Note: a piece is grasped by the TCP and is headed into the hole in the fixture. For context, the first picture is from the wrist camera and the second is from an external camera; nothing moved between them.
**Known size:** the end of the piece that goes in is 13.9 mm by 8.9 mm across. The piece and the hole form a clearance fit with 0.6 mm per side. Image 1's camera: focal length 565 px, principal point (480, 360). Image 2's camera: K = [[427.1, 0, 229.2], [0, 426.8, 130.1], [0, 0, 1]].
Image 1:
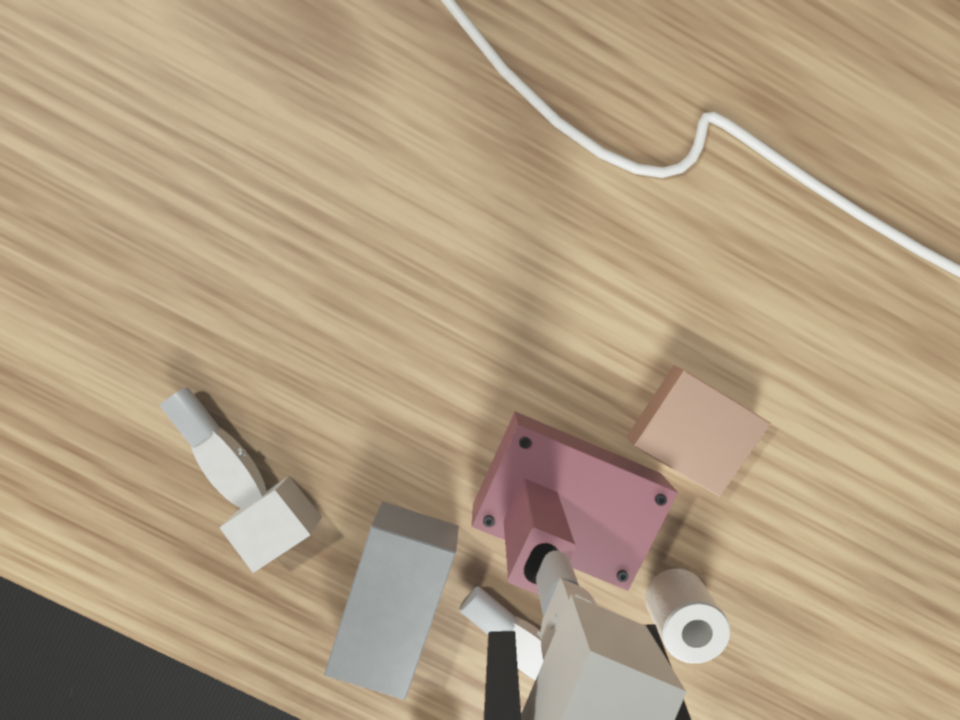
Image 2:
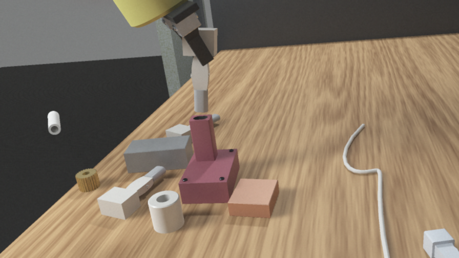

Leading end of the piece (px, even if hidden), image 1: (553, 571)
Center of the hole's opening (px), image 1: (541, 563)
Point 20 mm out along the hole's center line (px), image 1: (548, 597)
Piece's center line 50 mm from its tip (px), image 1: (576, 655)
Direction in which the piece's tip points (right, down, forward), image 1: [0.02, -0.01, 1.00]
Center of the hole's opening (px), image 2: (200, 117)
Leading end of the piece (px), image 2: (201, 111)
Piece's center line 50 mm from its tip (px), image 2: (200, 61)
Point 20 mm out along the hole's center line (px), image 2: (197, 99)
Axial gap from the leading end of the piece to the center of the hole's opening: 0.0078 m
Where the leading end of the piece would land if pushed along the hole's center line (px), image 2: (202, 118)
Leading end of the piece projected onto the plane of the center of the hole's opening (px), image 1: (550, 559)
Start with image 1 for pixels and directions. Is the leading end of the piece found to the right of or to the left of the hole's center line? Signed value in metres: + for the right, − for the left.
0.0031
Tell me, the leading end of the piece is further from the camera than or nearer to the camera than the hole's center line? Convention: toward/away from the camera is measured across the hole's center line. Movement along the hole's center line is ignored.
Nearer
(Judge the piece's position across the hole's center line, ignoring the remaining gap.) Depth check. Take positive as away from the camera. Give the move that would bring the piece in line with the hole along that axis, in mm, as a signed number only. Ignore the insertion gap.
+1.0
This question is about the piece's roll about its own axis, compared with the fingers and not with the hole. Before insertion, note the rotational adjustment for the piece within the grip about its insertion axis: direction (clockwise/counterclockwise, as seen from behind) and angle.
Counterclockwise, 26°
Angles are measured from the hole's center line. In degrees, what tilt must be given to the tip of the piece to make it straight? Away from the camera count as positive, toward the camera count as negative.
-8°
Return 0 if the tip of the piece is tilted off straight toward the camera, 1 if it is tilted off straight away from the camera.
1
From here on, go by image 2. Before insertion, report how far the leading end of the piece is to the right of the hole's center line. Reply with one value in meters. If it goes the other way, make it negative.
0.0020
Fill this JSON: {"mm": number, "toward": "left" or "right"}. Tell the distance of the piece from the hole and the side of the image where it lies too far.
{"mm": 2.0, "toward": "right"}
